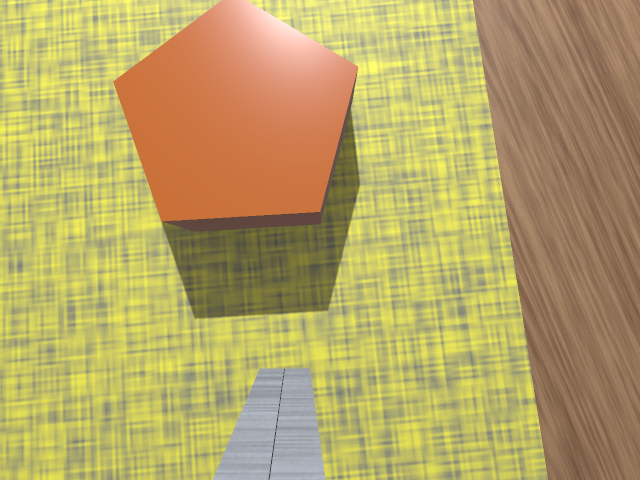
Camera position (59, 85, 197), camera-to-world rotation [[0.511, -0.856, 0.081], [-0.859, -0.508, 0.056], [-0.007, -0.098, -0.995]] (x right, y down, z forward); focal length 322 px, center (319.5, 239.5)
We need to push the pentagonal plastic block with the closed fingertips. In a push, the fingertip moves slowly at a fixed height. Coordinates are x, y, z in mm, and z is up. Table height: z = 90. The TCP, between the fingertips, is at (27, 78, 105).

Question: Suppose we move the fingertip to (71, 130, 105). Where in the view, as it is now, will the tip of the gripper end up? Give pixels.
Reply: (213, 160)

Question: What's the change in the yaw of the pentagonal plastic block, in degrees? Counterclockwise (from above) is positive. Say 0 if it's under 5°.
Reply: -11
